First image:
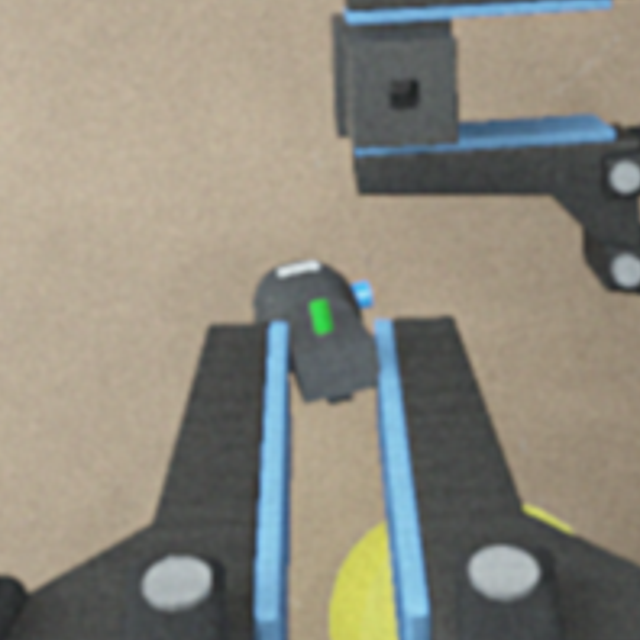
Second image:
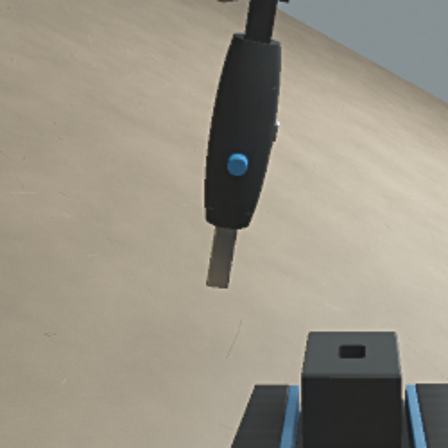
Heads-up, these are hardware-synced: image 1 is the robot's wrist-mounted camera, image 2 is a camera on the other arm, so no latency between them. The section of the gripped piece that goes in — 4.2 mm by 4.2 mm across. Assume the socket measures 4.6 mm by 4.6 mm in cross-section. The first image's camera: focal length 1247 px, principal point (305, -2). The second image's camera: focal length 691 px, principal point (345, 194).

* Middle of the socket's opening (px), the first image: (404, 94)
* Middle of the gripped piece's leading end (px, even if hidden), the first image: (288, 282)
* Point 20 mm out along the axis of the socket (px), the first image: (421, 124)
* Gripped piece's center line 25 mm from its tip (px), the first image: (302, 307)
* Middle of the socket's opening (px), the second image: (352, 351)
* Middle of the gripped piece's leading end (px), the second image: (217, 283)
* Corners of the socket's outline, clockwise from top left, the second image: (338, 345), (365, 345), (365, 358), (337, 358)
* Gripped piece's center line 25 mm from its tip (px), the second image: (237, 158)
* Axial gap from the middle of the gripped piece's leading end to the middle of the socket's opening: 5 mm
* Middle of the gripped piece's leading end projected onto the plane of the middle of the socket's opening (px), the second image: (218, 307)
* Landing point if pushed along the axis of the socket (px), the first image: (287, 271)
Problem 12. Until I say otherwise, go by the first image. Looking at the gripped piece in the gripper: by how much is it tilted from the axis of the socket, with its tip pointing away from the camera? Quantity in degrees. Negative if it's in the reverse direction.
11
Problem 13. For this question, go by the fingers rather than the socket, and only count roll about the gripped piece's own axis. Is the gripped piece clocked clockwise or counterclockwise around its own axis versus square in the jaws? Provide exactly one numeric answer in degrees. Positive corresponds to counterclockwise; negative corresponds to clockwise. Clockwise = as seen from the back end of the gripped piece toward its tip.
10
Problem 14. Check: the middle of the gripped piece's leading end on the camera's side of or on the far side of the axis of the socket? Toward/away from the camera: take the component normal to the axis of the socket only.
Far side
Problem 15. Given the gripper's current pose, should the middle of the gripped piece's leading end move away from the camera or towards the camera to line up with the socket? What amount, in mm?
22 mm towards
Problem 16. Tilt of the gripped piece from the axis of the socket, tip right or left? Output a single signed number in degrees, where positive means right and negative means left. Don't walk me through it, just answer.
-6
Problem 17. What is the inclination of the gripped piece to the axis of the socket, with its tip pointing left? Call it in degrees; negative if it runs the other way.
6
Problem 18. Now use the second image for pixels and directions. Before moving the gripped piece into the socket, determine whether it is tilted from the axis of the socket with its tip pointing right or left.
Left
